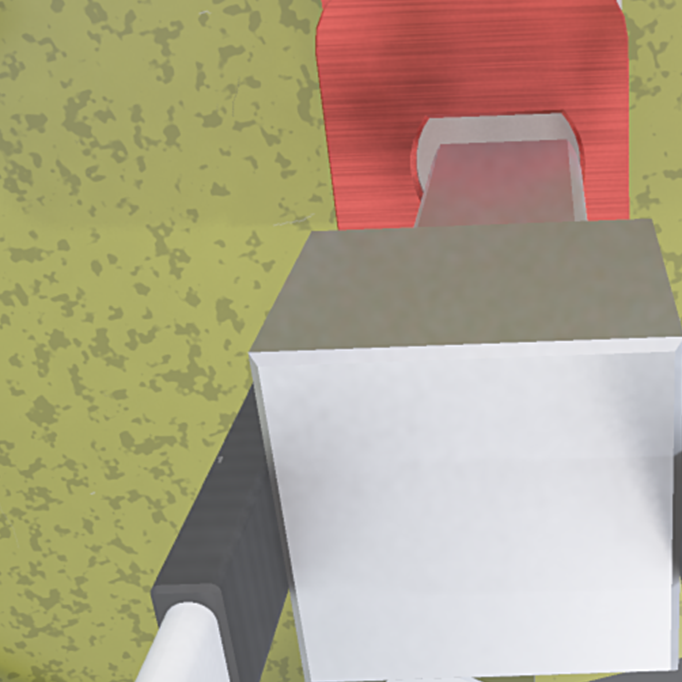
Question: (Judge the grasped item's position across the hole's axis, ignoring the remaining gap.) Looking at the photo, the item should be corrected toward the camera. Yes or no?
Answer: Yes
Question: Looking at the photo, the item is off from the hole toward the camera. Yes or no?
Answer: No
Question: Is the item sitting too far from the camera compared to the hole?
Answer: Yes
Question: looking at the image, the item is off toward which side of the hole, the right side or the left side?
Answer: the right side
